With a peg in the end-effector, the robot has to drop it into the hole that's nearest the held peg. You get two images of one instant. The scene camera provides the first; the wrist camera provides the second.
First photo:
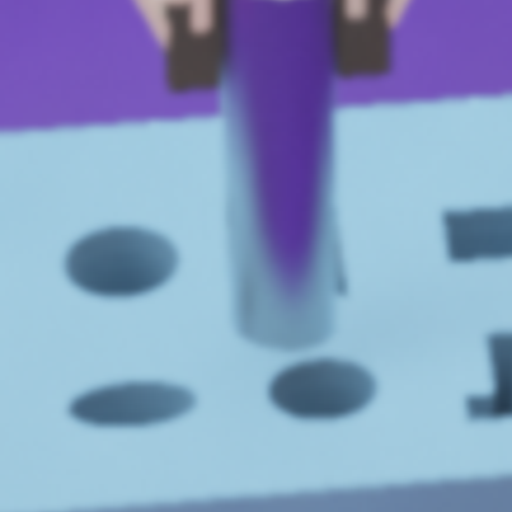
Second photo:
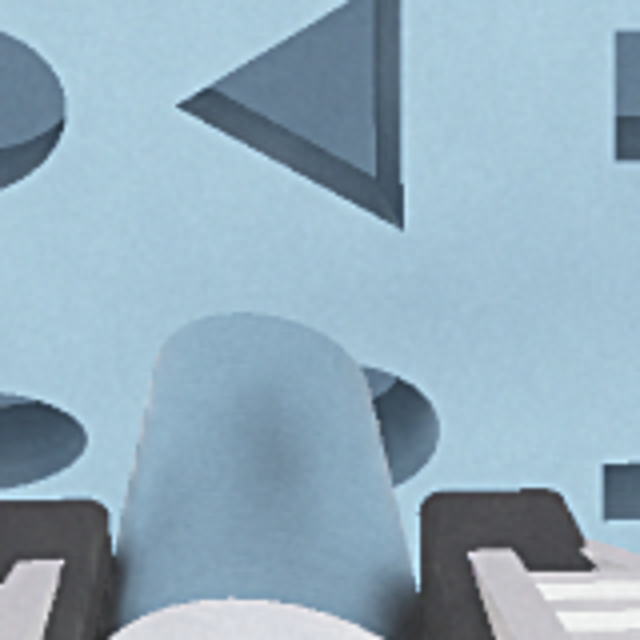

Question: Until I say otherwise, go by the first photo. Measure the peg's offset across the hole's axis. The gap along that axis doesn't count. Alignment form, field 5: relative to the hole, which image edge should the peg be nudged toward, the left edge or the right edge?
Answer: Right edge

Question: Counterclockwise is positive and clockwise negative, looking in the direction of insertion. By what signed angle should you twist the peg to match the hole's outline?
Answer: +13°

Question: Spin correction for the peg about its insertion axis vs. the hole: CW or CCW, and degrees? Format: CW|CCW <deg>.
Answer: CCW 13

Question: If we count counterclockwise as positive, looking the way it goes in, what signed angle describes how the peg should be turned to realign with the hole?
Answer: 13°

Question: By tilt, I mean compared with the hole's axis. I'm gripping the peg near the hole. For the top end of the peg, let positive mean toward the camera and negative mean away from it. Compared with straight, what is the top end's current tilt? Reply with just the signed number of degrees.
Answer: -2

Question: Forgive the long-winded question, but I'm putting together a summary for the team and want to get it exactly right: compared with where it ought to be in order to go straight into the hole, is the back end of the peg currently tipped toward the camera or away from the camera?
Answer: Away

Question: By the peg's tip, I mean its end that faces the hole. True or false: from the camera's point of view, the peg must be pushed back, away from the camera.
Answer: False

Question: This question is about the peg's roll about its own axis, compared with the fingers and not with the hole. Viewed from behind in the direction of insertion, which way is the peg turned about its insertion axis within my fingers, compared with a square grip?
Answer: Clockwise

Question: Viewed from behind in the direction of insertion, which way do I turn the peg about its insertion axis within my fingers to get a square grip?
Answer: Anticlockwise

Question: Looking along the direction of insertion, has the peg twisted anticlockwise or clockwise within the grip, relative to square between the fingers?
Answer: clockwise
